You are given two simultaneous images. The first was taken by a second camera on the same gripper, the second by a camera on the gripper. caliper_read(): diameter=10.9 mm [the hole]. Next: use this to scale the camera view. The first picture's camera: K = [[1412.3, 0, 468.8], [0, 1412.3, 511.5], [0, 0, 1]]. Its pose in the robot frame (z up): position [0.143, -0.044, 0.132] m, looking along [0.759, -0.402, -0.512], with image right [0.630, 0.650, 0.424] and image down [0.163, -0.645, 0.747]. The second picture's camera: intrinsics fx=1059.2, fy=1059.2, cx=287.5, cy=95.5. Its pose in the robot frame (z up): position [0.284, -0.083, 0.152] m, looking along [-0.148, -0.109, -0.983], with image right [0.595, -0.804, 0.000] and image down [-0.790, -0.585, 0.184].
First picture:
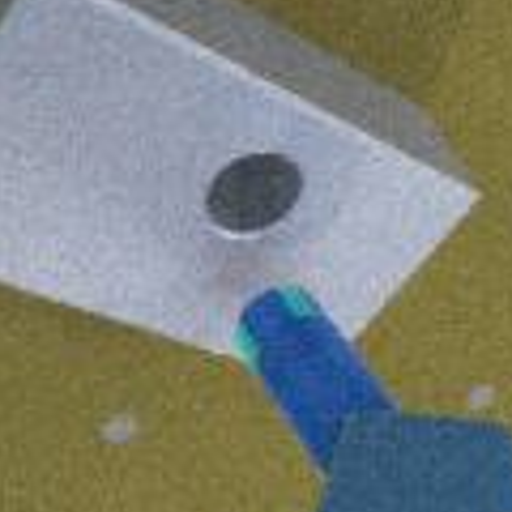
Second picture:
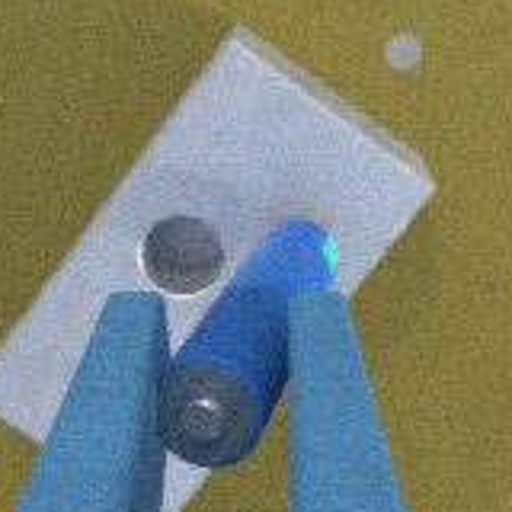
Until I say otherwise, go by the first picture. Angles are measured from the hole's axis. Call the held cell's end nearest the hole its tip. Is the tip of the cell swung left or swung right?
It's swung left.
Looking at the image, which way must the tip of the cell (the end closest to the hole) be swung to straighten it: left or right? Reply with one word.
right
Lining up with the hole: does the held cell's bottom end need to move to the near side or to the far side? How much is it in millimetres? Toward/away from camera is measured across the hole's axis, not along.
Near side, 15 mm
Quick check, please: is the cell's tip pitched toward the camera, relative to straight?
No
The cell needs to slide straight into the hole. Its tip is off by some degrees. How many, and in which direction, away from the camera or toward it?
10 degrees, away from the camera.
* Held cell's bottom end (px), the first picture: (277, 324)
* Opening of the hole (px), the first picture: (255, 196)
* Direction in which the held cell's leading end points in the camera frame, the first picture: [-0.46, -0.61, 0.65]
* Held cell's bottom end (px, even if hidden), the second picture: (299, 257)
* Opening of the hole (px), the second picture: (182, 256)
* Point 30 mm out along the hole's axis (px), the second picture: (154, 352)
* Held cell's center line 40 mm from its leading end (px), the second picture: (217, 394)
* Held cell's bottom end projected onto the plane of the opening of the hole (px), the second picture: (298, 245)
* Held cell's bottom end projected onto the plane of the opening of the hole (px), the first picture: (264, 297)
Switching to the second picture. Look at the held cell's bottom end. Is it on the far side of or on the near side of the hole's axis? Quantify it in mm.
Near side, 4 mm
